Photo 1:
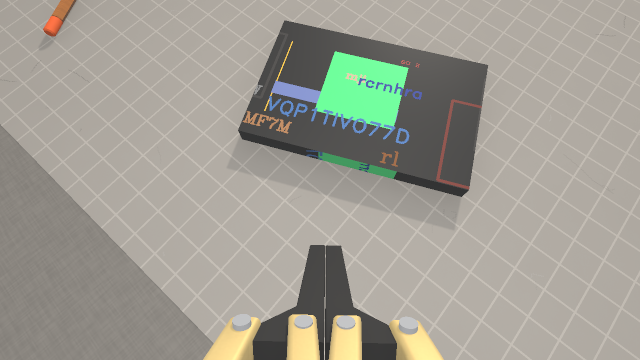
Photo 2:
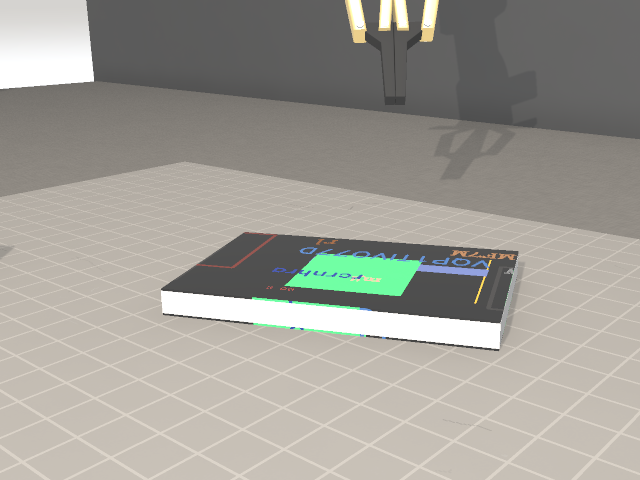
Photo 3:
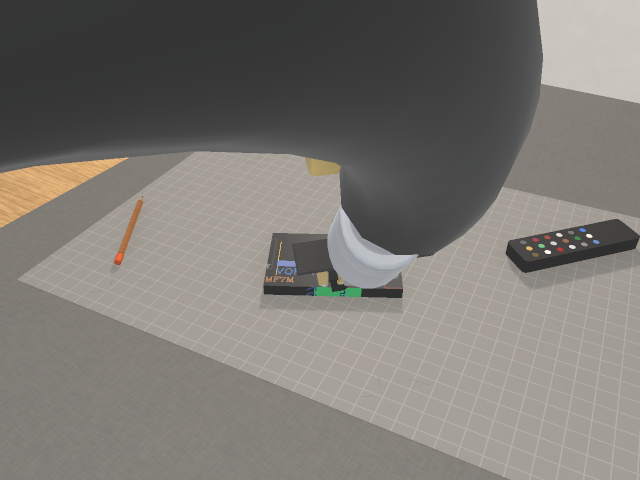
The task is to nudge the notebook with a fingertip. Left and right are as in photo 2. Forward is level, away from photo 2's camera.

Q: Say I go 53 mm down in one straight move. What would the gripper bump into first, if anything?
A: Nothing
